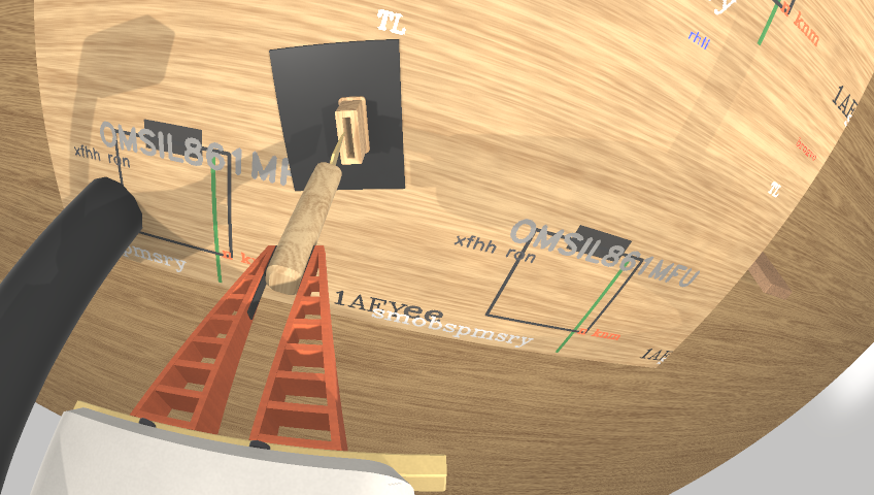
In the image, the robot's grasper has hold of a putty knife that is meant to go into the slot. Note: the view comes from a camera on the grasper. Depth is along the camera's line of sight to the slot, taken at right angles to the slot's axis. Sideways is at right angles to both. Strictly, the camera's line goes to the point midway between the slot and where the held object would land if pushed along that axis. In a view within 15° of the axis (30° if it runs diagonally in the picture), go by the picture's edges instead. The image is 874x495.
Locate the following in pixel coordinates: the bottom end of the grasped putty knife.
(340, 147)
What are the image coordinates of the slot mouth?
(348, 138)
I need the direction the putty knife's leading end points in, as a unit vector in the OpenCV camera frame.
[0.00, -0.64, 0.77]
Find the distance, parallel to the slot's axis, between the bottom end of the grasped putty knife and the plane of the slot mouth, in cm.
1.24 cm
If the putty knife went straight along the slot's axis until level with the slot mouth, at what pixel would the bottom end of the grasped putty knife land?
(344, 139)
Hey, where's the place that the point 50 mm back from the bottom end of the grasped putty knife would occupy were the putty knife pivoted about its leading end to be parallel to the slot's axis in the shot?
(319, 192)
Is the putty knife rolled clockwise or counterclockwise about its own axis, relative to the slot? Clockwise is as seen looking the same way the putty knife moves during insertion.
clockwise
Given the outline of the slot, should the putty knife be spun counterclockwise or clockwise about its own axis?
counterclockwise
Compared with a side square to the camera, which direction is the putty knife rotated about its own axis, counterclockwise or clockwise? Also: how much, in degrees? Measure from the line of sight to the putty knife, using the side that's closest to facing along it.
counterclockwise, 8.2°
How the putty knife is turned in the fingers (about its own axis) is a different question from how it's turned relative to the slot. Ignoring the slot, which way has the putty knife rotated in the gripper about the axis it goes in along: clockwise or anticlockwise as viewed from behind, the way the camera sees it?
clockwise
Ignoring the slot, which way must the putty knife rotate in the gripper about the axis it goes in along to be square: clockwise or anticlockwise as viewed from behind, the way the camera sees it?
anticlockwise
